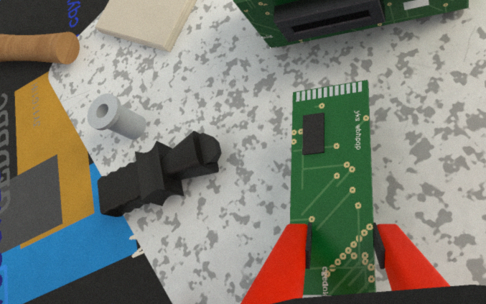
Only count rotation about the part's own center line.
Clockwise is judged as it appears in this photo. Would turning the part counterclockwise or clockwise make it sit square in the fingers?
Clockwise
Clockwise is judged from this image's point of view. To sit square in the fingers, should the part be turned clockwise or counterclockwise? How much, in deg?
19° clockwise
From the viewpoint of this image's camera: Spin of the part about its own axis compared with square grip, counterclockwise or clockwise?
Counterclockwise
